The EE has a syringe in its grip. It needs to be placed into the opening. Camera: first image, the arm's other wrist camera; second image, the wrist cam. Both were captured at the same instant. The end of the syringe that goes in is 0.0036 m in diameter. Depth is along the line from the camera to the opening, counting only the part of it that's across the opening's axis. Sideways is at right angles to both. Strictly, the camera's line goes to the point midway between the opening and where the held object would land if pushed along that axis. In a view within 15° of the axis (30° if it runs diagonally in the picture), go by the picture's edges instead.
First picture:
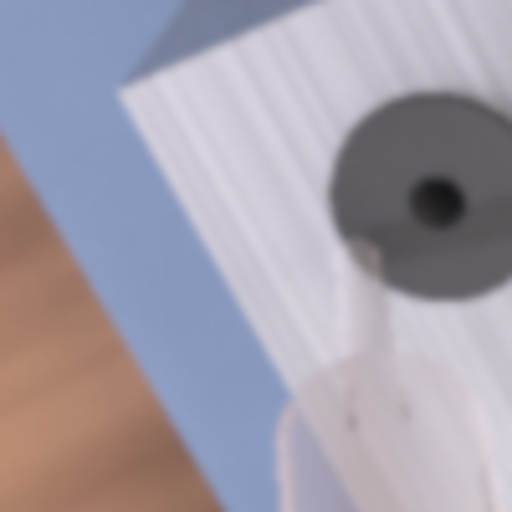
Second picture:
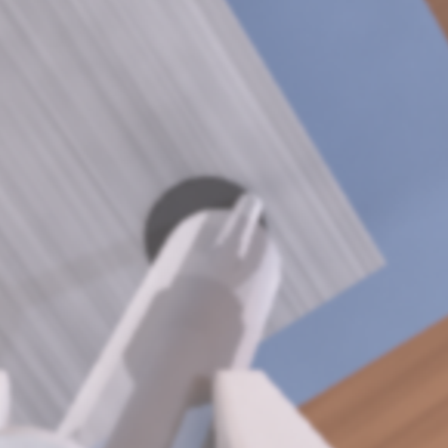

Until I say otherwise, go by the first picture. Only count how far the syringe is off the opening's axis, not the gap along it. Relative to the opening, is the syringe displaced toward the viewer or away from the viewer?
Away from the viewer
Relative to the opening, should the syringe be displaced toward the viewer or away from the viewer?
Toward the viewer
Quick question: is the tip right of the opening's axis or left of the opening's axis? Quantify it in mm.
Left, 3 mm
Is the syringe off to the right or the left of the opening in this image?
The left
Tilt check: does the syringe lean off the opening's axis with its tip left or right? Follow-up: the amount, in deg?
Left, 14 deg
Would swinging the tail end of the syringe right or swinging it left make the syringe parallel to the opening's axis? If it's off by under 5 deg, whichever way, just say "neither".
Left
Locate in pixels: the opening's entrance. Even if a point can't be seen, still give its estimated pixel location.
[437, 202]
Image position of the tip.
[356, 257]
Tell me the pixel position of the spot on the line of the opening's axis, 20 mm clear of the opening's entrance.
[383, 331]
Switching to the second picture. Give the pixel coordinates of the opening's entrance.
[206, 239]
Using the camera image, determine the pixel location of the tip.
[249, 205]
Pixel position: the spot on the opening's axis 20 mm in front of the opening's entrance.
[226, 293]
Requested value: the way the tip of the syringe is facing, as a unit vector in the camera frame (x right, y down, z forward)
[0.19, -0.38, 0.90]
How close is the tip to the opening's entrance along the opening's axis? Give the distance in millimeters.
1 mm
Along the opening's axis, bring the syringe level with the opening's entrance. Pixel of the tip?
[248, 203]
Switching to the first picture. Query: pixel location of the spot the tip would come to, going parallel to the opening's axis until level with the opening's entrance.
[359, 251]
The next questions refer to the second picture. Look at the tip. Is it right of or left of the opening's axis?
Right
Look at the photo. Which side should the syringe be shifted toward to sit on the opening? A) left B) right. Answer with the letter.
A
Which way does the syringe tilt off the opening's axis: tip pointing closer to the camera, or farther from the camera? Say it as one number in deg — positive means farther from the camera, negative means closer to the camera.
6
